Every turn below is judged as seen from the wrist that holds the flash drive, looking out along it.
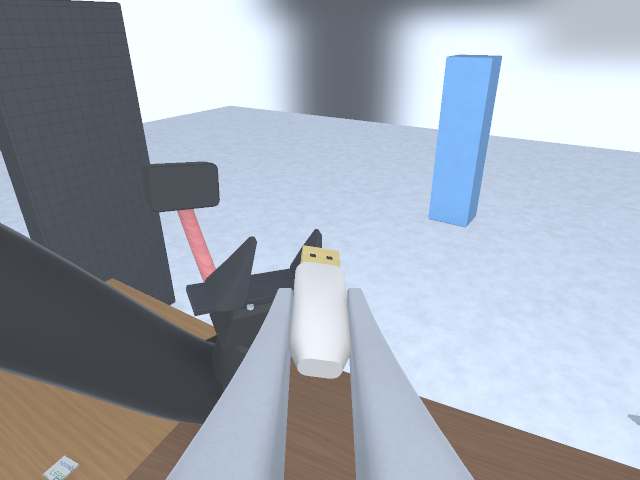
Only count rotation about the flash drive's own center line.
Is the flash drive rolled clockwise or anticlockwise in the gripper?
Clockwise

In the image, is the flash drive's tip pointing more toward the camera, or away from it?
Away

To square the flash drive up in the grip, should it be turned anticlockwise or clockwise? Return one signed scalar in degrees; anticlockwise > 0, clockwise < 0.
10
